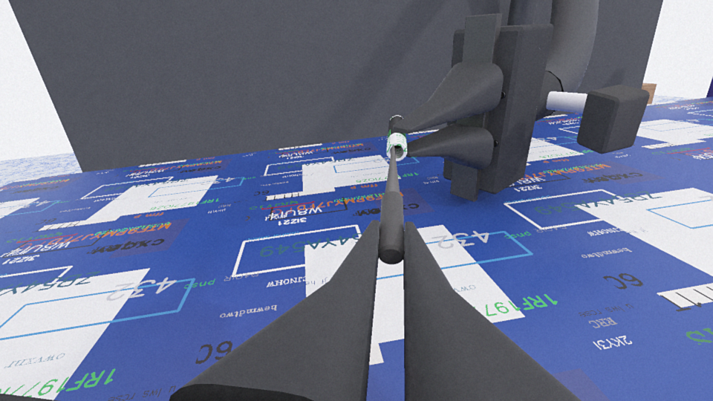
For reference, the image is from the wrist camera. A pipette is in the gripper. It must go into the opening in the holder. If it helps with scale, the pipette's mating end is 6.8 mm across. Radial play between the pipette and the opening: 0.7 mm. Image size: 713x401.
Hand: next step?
Swing the pipette's rear end 3° toward the camera, pivoting on its leading end. Shift the pipette 2.0 mm right and 4.1 mm away from the camera. Then guide it straight in.
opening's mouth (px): (396, 152)
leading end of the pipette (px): (393, 146)
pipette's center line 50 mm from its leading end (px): (392, 193)
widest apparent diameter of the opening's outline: 15 px
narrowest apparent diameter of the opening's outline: 14 px
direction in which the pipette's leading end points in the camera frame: [0.12, -0.54, 0.83]
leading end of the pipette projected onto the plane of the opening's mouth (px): (393, 145)
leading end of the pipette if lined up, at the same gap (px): (396, 153)
